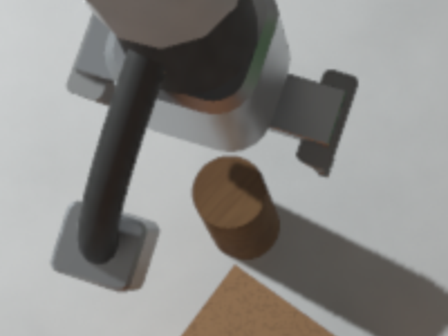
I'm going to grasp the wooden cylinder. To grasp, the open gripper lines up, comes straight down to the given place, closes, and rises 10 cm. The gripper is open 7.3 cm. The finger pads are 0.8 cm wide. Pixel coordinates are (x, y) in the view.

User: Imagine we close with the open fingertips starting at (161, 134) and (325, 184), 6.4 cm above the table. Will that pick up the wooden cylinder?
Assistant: No.
